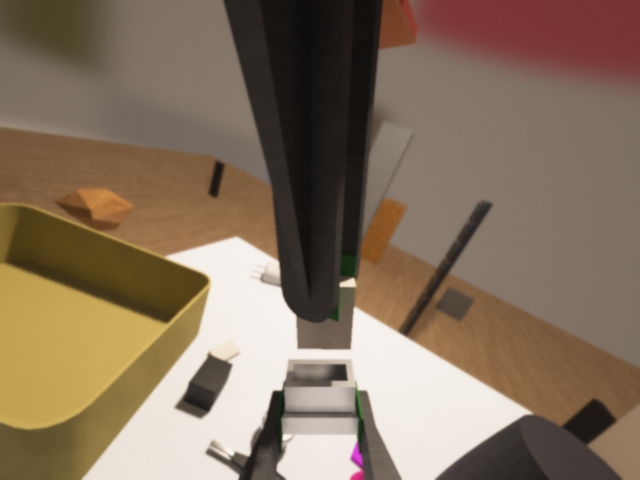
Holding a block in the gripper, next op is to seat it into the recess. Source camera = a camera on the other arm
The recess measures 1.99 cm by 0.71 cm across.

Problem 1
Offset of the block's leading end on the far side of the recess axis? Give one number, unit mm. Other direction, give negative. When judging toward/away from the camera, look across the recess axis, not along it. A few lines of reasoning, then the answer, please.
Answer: Leading end at x=324, y=343, recess at x=319, y=372
Gap along the axis ≈ 11.4 mm
Pushed straight in, it lands at x=323, y=366
Its miss has a component of 5.2 px farther from the camera
Scale that way ≈ 2.3 px/mm
Offset = 5.2 / 2.3 = 2.3 mm
Final answer: 2.3

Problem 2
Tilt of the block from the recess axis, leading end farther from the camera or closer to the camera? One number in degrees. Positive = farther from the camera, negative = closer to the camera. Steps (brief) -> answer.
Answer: If it were straight, the block would be seen about 46° from end-on
It's seen about 44° from end-on
Its tail end leans 46 - 44 = 2° closer to the camera, so its leading end points farther from the camera
Final answer: 2

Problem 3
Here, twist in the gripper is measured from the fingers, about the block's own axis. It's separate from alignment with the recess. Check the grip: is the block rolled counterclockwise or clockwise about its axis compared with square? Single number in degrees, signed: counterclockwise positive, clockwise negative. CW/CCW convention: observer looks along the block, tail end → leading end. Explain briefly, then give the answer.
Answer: Across its leading end, its midline runs from x=297, y=342 to x=350, y=343
Square in the fingers, that would run from x=301, y=334 to x=348, y=353
So it's rolled about 27° counterclockwise
Final answer: 27

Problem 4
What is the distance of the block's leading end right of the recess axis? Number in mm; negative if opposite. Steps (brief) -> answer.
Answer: Leading end at x=324, y=343, recess at x=319, y=372
Gap along the axis ≈ 11.4 mm
Pushed straight in, it lands at x=323, y=366
Its miss has a component of 3.9 px right
Scale that way ≈ 2.7 px/mm
Offset = 3.9 / 2.7 = 1.4 mm
Final answer: 1.4

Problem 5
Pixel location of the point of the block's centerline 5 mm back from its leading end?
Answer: x=324, y=332

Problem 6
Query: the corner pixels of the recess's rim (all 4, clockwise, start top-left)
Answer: x=293, y=364, x=346, y=364, x=348, y=380, x=291, y=380

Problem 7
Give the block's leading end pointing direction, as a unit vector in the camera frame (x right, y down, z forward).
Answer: [0.00, 0.92, 0.39]
